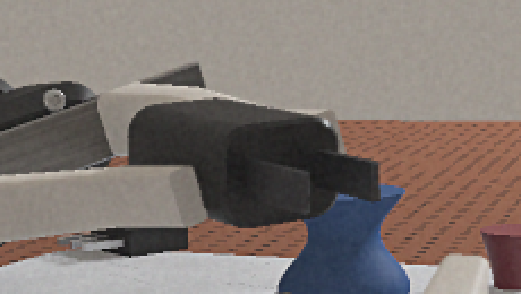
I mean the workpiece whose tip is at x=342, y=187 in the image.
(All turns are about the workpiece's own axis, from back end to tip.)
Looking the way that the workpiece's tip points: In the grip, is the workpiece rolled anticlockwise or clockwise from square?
Anticlockwise

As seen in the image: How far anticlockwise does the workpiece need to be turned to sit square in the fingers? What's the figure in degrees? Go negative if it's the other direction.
13

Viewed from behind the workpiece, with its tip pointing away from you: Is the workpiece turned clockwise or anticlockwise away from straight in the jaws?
Anticlockwise
